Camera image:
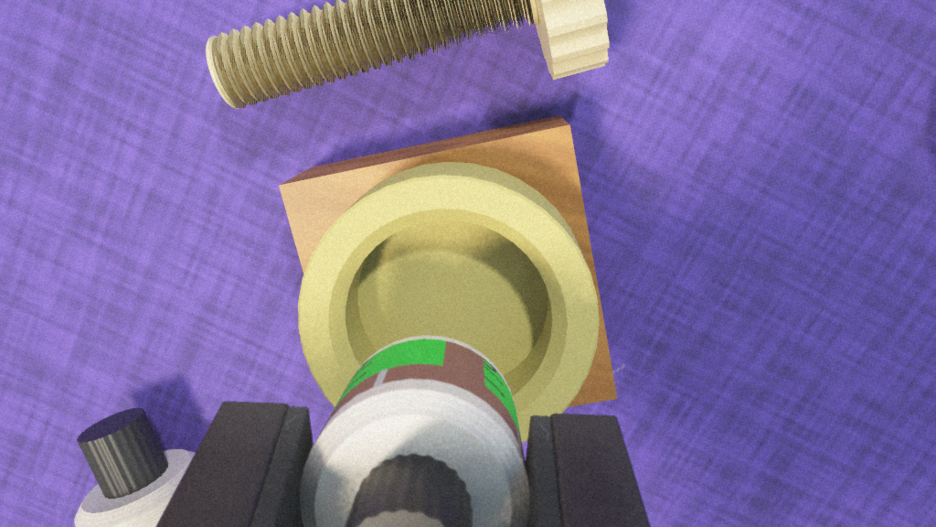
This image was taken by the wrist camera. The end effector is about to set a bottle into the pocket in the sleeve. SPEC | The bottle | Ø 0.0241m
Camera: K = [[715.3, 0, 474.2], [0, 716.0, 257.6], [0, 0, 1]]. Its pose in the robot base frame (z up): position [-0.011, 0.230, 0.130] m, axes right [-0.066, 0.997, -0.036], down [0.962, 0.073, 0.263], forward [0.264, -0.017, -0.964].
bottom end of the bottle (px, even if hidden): [429, 415]
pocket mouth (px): [447, 326]
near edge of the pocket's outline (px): [467, 225]
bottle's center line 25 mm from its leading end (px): [415, 497]
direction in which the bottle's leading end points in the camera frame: [0.00, -0.13, 0.99]
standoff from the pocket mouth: 6 mm
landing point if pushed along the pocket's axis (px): [433, 398]
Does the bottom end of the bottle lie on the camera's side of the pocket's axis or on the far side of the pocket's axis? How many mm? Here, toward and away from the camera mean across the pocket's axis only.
far side, 11 mm
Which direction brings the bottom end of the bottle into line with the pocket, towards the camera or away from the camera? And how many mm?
towards, 11 mm
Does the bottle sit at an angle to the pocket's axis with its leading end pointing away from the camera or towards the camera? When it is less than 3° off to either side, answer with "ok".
away
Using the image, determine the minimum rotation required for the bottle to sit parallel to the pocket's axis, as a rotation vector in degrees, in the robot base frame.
[2, 8, 0]
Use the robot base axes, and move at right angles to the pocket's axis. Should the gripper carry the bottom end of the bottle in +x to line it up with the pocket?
no
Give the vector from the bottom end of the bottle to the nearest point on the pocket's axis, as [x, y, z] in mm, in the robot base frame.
[-11.4, 1.5, 0.0]
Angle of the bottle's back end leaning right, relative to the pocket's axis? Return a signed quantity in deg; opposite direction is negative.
1
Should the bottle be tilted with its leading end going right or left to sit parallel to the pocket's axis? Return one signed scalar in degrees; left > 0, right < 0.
-1
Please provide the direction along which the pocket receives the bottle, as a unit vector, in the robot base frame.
[0.00, 0.00, -1.00]
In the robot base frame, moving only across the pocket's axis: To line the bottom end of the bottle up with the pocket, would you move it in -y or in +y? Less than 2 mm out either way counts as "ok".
ok
